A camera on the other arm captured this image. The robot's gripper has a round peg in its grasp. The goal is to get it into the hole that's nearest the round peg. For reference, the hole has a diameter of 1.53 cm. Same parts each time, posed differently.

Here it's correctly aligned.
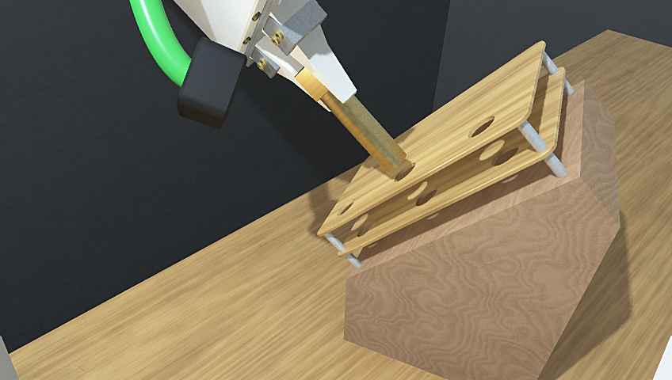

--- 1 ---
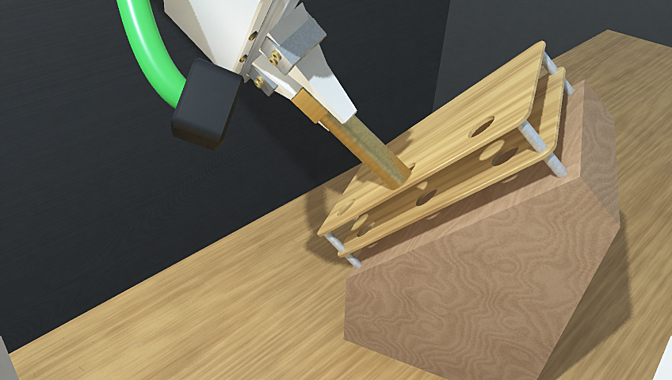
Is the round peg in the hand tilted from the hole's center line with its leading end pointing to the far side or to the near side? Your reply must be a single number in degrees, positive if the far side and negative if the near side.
1

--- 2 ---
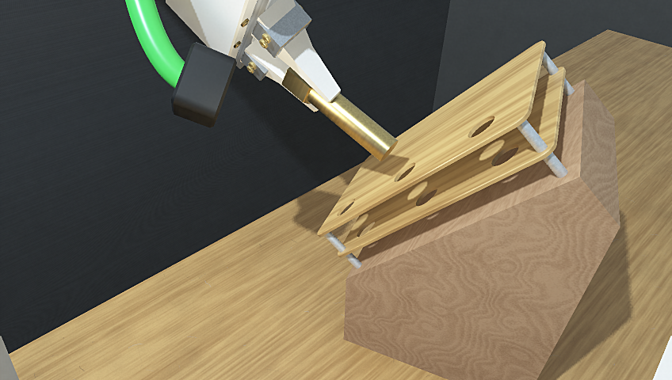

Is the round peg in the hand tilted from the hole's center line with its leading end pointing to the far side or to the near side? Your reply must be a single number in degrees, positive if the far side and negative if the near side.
-20
